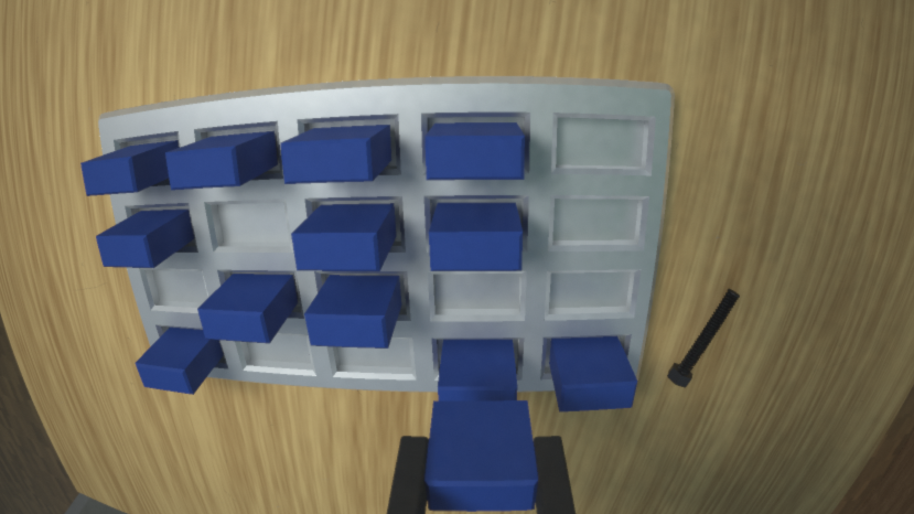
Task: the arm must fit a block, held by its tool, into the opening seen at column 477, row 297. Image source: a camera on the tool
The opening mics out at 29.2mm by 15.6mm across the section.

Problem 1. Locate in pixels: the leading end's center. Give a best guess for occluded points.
[480, 414]

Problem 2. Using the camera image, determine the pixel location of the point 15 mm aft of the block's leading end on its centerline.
[480, 453]

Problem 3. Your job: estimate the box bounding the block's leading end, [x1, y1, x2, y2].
[437, 400, 523, 426]

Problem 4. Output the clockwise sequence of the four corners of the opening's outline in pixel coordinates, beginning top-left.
[432, 275], [521, 275], [520, 317], [434, 317]

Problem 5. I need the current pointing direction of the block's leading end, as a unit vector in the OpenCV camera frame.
[-0.01, -0.37, 0.93]

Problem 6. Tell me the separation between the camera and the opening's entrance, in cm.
16.1 cm

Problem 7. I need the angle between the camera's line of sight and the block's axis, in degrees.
42.3

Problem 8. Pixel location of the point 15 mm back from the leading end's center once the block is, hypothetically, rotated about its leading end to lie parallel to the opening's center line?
[480, 453]

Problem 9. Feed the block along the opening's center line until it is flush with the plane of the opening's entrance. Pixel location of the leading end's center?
[480, 334]

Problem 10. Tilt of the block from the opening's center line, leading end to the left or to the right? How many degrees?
0.5° left

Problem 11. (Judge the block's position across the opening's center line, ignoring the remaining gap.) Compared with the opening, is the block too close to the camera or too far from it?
Too far

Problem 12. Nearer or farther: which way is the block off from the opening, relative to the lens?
Farther

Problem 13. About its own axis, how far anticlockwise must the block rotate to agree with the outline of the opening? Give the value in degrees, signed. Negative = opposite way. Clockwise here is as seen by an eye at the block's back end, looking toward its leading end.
0.3

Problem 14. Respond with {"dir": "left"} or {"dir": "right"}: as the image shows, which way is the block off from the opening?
{"dir": "right"}

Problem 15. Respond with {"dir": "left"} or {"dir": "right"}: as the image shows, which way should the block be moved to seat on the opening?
{"dir": "left"}

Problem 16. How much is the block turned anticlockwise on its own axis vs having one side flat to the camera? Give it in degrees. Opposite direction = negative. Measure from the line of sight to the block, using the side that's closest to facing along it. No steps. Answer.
-0.4

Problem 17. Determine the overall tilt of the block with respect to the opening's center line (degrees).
1.0
